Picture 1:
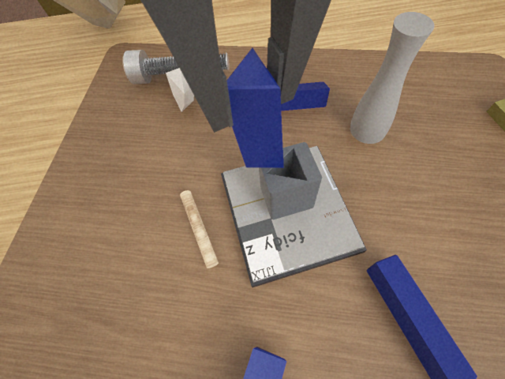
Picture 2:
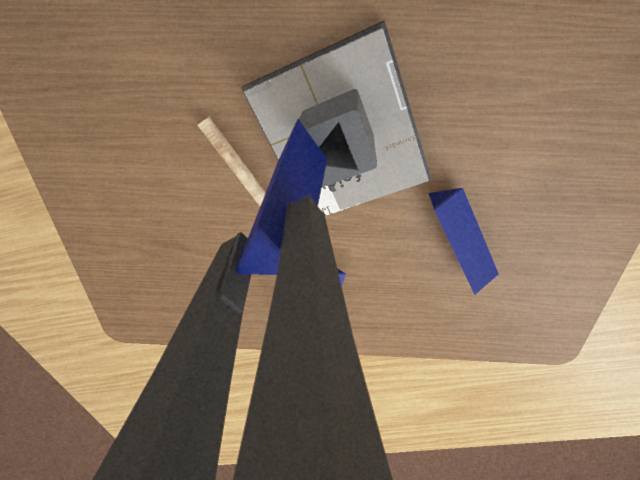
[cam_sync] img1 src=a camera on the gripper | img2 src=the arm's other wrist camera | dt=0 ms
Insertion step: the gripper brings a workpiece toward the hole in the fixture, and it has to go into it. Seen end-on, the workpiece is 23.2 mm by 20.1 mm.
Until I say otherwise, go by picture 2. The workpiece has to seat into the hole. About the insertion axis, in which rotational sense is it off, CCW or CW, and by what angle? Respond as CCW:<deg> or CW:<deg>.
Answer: CCW:10
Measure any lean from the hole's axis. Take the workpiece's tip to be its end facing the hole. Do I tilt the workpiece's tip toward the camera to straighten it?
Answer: No.
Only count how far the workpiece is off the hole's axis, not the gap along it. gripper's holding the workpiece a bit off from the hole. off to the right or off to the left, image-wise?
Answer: to the left
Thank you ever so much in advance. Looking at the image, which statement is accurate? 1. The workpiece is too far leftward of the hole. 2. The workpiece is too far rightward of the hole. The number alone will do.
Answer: 1
